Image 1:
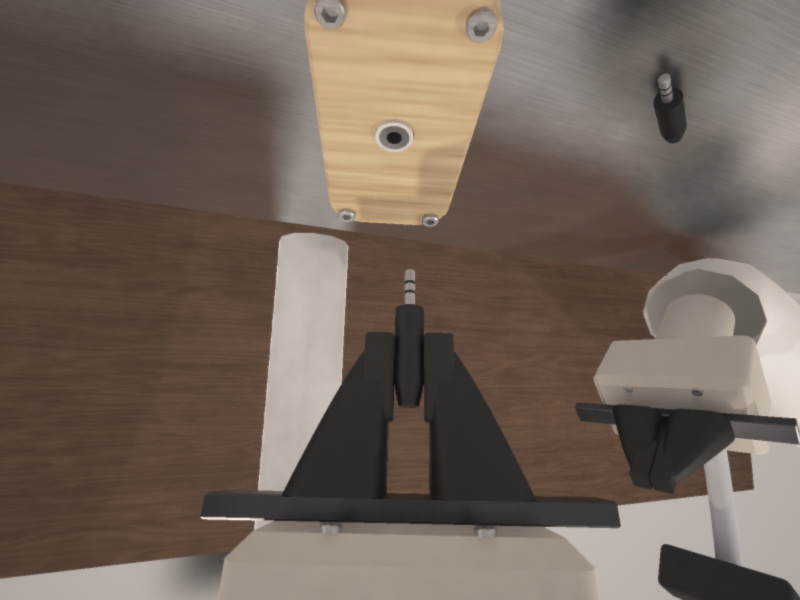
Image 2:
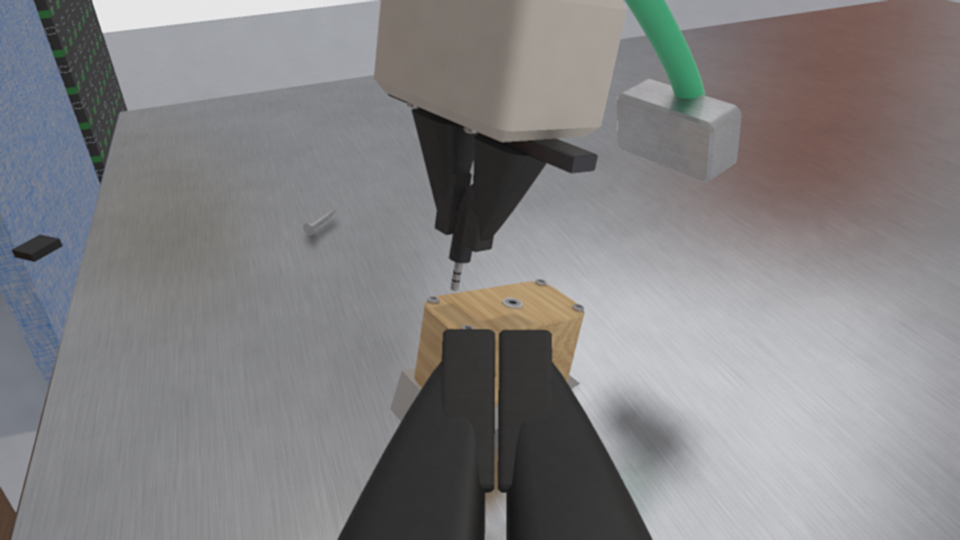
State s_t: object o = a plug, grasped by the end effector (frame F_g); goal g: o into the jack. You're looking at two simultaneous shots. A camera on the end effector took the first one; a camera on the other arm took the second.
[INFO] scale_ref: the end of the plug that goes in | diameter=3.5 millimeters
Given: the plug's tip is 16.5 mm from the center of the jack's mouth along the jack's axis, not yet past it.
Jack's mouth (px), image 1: [394, 137]
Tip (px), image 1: [409, 271]
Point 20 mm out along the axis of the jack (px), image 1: [392, 203]
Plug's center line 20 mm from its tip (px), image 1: [409, 327]
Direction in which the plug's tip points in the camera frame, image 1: [0.02, -0.91, 0.40]
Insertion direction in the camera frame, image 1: [0.02, -0.92, 0.38]
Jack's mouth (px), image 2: [512, 302]
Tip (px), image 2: [454, 289]
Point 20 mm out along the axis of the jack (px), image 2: [520, 263]
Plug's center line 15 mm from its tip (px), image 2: [460, 256]
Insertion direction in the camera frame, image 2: [-0.16, 0.90, 0.40]
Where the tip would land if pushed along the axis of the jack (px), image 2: [448, 324]
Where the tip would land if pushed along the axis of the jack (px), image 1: [410, 229]
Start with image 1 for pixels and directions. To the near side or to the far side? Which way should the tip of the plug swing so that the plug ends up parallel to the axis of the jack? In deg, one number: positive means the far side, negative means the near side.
-1
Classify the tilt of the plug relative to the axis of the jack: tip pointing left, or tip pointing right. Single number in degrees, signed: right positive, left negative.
0
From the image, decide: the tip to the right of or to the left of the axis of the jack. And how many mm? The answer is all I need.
5 mm right
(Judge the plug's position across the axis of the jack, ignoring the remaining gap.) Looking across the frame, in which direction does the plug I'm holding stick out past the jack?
To the right.
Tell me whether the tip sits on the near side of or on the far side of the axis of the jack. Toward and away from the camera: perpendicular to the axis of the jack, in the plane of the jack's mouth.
Far side
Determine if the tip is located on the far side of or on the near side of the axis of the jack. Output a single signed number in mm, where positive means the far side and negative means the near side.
42
